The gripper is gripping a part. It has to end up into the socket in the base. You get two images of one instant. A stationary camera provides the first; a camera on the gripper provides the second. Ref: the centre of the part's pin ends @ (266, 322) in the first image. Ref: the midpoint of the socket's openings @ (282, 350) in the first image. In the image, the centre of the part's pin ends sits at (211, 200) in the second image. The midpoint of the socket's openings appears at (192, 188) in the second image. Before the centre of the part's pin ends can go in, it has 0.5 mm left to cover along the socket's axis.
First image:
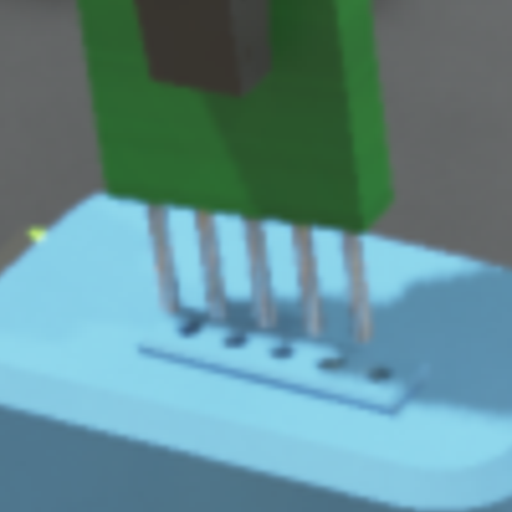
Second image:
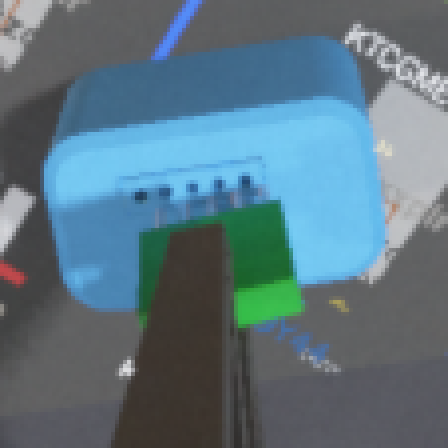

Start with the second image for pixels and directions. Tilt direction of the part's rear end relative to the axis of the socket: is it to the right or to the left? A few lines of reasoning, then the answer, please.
Tip at (211, 200)
10 mm back along its center line: (214, 233)
If it were straight, that would be at (209, 231)
The difference has a component of 4.3 px to the right
At about 7.91 px/mm, that's 4.3 / 7.91 = 0.5 mm
Its rear end leans asin(0.5 / 10) = 3° that way, so its tip points to the left
So: right

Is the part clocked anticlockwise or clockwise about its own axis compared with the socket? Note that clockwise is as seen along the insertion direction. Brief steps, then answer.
Across its tip, its midline runs from (155, 213) to (267, 187)
Matched to the socket, that would run from (154, 209) to (268, 191)
So it's rolled about 4° anticlockwise
So: anticlockwise

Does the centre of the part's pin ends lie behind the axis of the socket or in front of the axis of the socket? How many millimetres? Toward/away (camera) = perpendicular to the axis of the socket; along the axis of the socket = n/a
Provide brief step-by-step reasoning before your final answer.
The second image: tip at (211, 200), socket at (192, 188)
The first image: tip at (266, 322), socket at (282, 350)
Let g be the gap along the axis, d the offset away from the second image's camera, and s the offset to the right in the second image
s ≈ 2.6 mm
In the second image it looks 1.4 mm out along the axis: 0.38 g + 0.93 d - 0.02 s = 1.4
In the first image it looks 1.9 mm out along the axis: 0.83 g + 0.38 d + 0.4 s = 1.9
Solving: g = 0.4 mm, d = 1.4 mm
So: 1.4 mm behind

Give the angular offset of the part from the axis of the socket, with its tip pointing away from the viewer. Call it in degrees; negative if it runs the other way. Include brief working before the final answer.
If it were straight, the part would be seen about 23° from end-on
It's seen about 24° from end-on
Its rear end leans 24 - 23 = 1° away from the viewer, so its tip points toward the viewer
So: -1

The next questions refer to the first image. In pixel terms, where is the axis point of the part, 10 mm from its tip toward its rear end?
(248, 189)

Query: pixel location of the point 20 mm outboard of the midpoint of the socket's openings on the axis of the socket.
(252, 87)

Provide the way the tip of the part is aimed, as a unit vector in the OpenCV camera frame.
[0.05, 0.84, 0.54]

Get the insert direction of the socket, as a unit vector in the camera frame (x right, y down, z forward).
[0.03, 0.81, 0.58]

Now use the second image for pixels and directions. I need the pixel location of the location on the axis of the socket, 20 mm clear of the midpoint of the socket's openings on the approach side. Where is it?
(187, 251)

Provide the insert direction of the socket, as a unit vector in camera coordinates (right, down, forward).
[0.02, -0.35, 0.94]

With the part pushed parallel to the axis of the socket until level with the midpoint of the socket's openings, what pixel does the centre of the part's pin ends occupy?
(211, 199)

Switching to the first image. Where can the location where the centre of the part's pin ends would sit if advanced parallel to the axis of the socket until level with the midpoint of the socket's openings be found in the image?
(267, 329)

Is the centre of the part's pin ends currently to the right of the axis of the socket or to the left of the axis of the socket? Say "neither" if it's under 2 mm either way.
neither

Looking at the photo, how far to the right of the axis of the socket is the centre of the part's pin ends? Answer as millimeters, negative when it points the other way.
-0.8

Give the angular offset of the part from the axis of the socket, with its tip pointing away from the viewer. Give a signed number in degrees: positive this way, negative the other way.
-3

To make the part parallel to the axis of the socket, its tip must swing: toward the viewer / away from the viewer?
away
